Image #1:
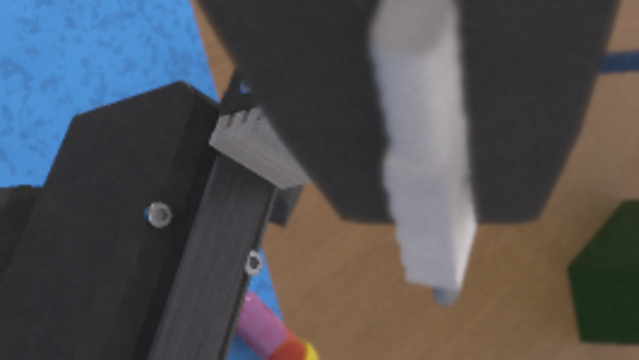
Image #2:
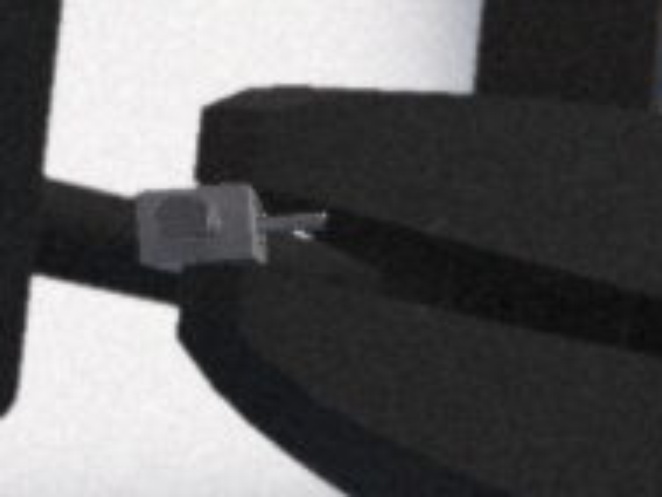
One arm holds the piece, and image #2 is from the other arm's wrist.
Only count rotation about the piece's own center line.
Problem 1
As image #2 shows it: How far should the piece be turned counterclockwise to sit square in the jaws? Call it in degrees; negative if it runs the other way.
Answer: -11

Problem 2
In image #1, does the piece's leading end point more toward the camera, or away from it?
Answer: Away
